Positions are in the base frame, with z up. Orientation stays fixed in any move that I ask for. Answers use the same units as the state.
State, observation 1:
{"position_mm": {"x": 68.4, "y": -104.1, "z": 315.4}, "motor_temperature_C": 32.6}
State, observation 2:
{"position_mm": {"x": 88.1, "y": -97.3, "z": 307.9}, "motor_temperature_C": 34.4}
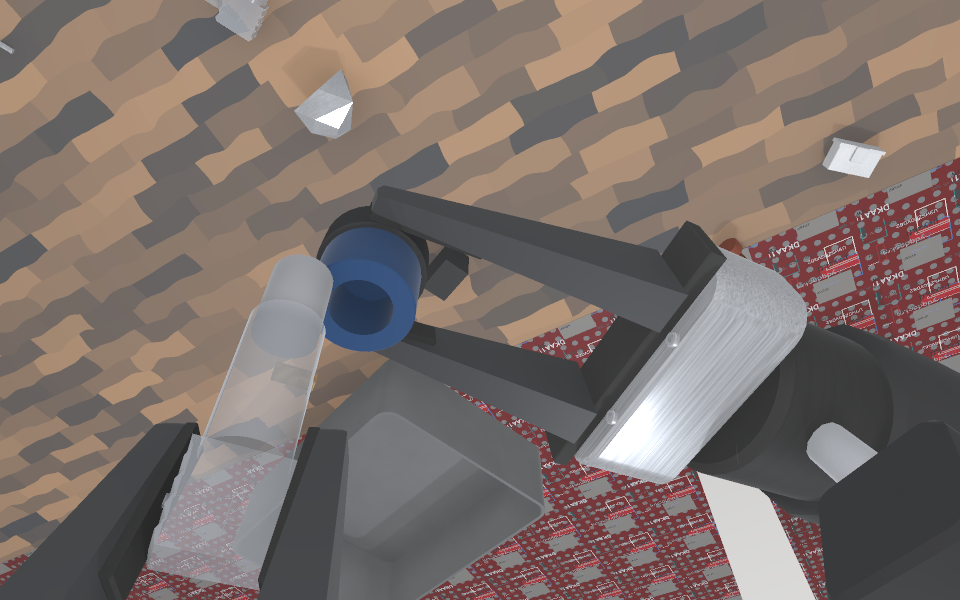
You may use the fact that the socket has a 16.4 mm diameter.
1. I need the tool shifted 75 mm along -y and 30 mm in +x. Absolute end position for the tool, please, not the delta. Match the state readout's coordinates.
{"x": 118.1, "y": -172.3, "z": 307.9}
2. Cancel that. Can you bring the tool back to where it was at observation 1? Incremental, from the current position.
{"x": -19.7, "y": -6.8, "z": 7.5}
